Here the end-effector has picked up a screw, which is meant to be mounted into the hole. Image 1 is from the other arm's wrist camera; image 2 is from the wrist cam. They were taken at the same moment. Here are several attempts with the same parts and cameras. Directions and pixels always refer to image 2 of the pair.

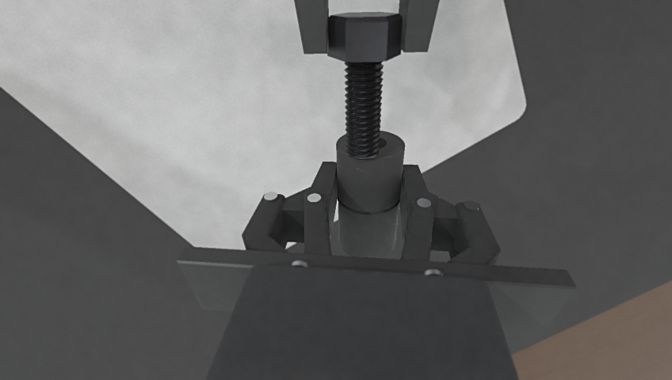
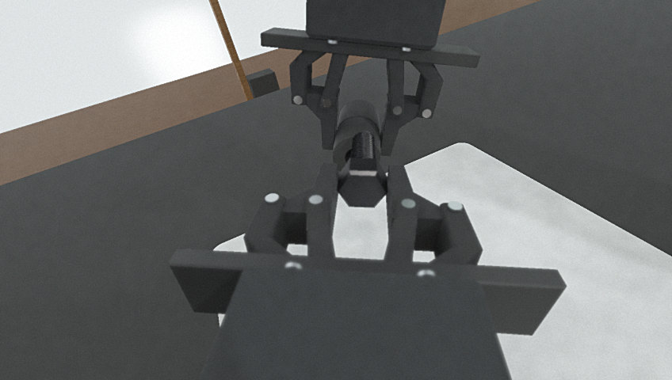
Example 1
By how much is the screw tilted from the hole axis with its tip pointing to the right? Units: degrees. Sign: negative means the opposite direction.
0

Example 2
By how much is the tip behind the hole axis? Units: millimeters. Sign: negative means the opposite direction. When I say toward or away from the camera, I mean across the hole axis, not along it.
-11.5

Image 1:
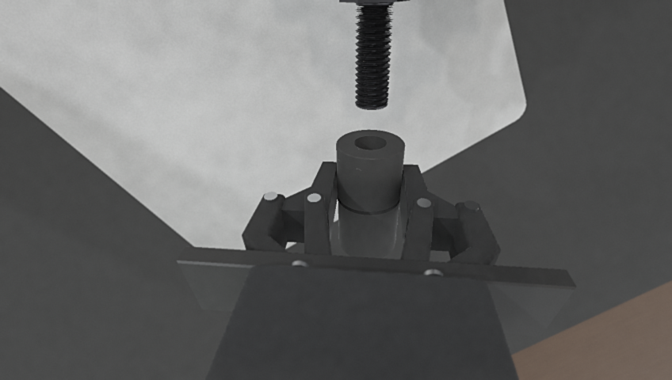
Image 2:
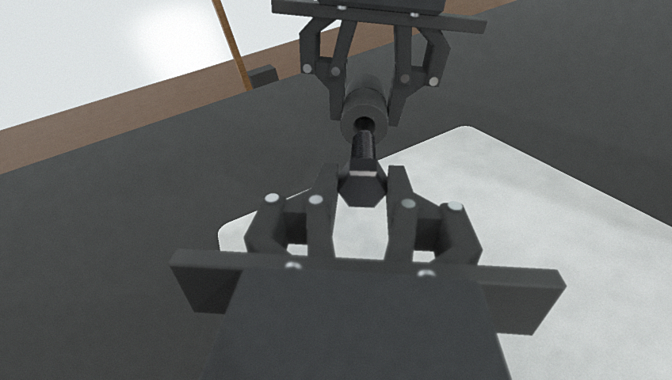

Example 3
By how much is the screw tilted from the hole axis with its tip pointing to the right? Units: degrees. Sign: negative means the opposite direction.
0

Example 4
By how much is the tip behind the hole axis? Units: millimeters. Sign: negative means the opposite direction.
0.0

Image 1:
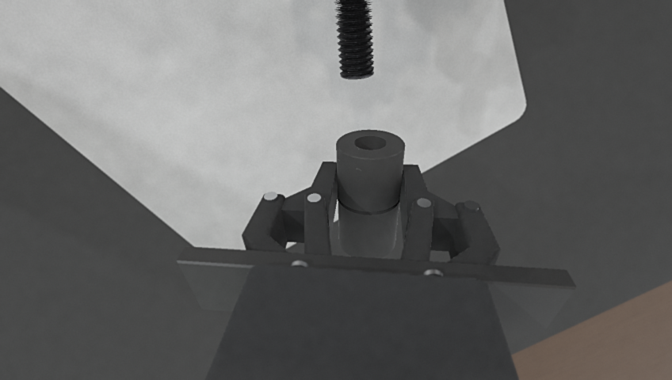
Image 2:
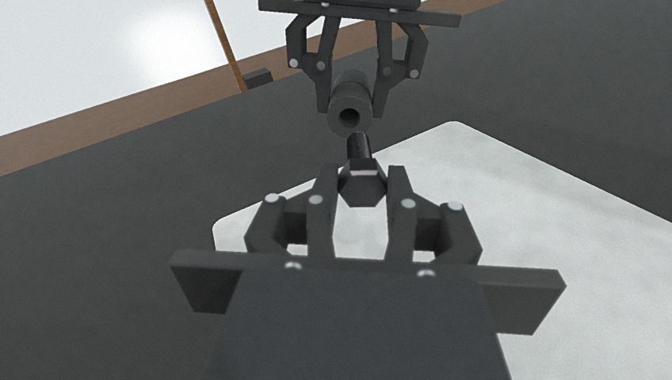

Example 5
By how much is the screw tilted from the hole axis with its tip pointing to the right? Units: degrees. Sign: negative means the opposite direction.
-4

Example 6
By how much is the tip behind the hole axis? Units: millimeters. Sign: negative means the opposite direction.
0.9

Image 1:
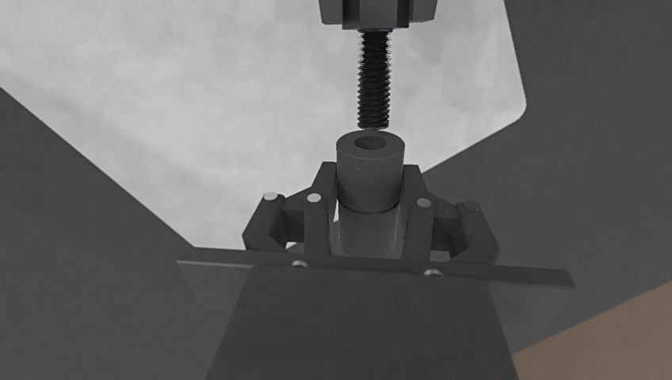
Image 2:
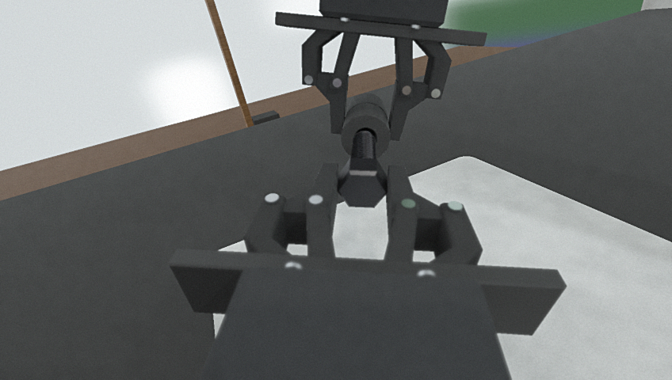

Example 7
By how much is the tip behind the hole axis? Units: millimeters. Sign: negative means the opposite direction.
-1.5

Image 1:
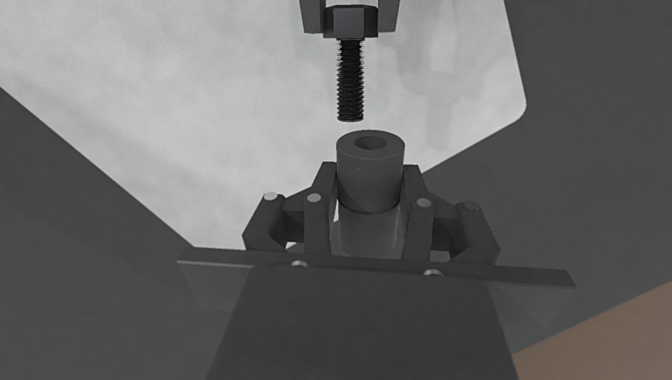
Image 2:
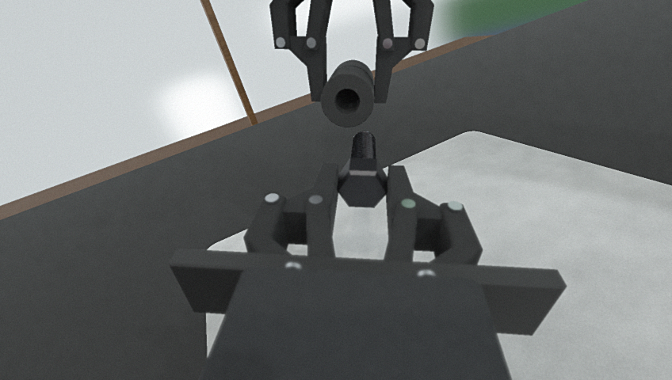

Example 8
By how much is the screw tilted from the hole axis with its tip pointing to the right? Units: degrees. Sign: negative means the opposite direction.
-1

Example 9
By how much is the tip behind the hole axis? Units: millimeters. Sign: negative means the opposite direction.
18.1

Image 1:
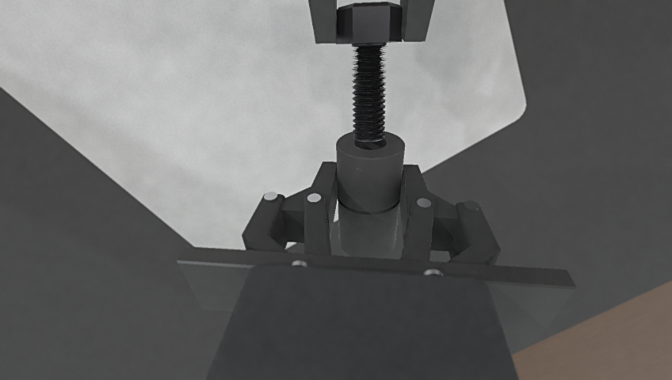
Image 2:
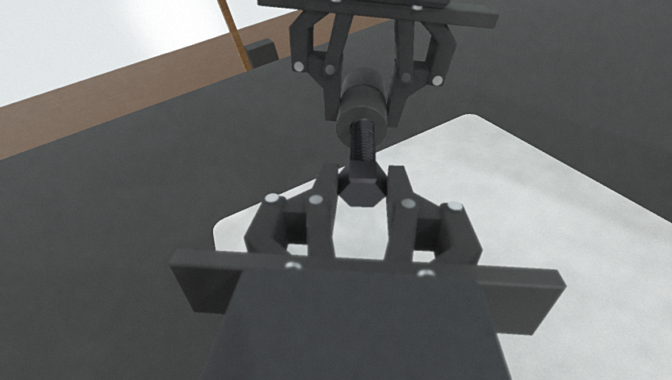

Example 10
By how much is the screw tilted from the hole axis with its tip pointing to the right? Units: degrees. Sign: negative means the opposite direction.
-1

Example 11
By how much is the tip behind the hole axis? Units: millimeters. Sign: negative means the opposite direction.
-3.6
